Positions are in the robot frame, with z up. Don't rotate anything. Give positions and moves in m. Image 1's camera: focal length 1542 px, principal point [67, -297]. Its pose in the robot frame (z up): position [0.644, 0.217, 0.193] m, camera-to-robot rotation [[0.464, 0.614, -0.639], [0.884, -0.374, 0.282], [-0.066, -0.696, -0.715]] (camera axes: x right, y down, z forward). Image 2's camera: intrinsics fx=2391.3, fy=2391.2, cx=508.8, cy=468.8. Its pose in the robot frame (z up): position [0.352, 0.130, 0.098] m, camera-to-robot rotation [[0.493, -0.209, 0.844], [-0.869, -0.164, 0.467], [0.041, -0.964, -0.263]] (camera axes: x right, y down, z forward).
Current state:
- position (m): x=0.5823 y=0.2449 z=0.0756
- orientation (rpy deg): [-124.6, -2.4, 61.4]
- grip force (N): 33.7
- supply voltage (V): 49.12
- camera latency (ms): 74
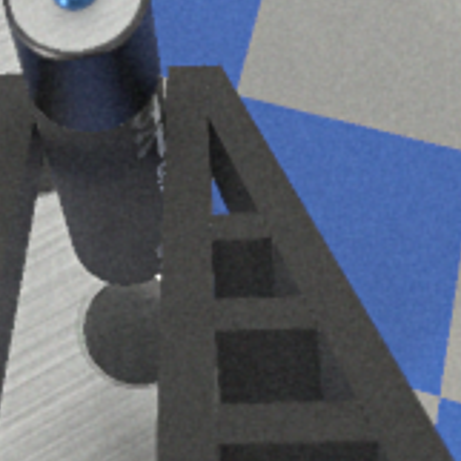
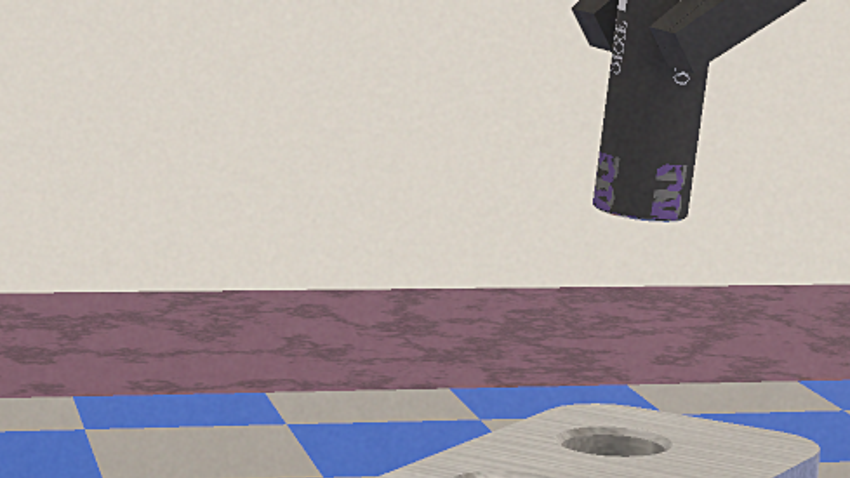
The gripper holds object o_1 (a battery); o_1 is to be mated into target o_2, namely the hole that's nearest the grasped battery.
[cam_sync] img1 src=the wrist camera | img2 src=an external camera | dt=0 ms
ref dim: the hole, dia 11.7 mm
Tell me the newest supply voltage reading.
49.12 V
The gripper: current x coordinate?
0.5823
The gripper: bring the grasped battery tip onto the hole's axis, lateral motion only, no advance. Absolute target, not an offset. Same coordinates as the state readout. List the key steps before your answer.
Now at x=0.5823 y=0.2449 z=0.0756
Move by x=-0.0014 y=0.0010 z=0.0000
x: 0.5823 - 0.0014 = 0.5809
y: 0.2449 + 0.0010 = 0.2459
z: 0.0756 + 0.0000 = 0.0756
Final answer: x=0.5809 y=0.2459 z=0.0756
